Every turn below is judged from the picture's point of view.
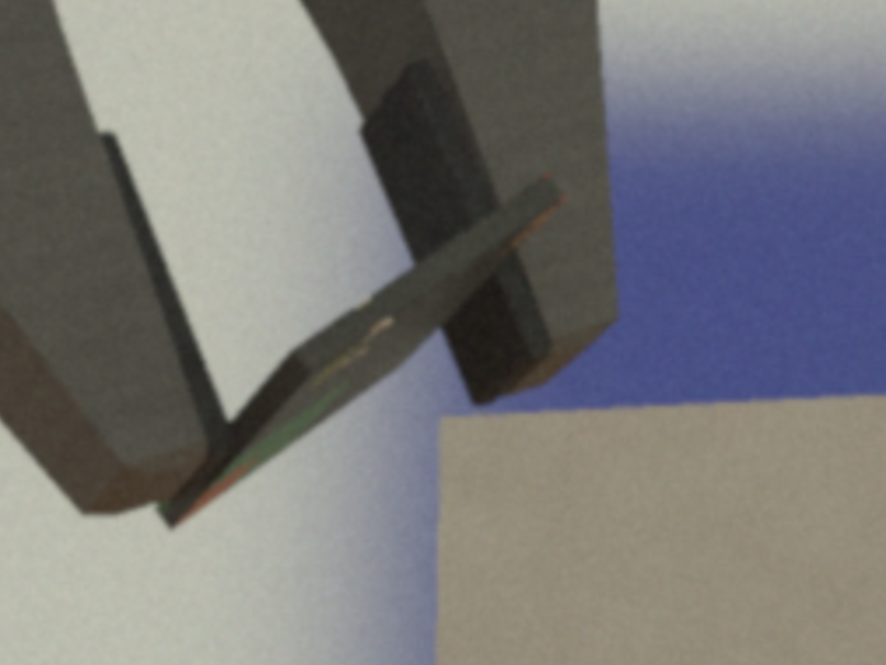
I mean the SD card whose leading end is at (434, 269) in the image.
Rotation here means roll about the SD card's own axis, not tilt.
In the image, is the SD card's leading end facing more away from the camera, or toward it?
toward

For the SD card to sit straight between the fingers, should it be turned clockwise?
yes
